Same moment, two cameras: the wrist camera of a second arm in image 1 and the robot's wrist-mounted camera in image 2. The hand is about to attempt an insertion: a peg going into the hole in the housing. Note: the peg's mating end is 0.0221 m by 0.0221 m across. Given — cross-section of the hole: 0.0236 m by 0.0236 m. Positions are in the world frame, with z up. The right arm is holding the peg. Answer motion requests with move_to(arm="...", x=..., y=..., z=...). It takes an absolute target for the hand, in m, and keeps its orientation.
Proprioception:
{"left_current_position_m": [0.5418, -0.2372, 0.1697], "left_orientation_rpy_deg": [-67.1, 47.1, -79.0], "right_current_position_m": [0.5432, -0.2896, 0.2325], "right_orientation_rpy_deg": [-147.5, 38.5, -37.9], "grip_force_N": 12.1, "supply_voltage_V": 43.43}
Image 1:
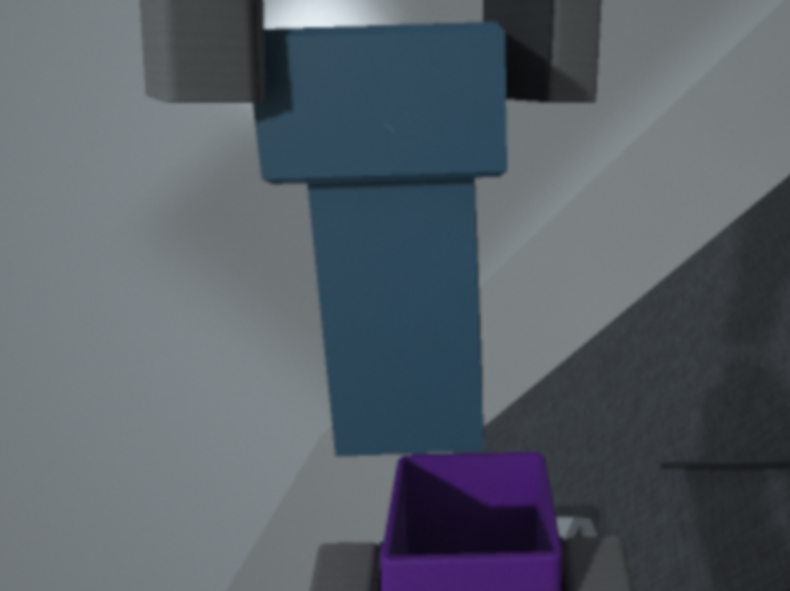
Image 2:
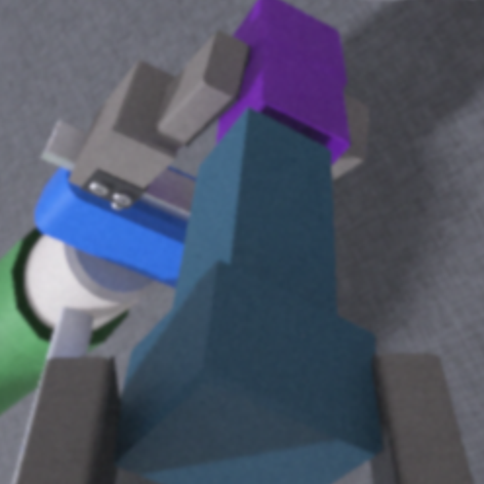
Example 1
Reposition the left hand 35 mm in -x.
move_to(arm="left", x=0.5068, y=-0.2372, z=0.1697)
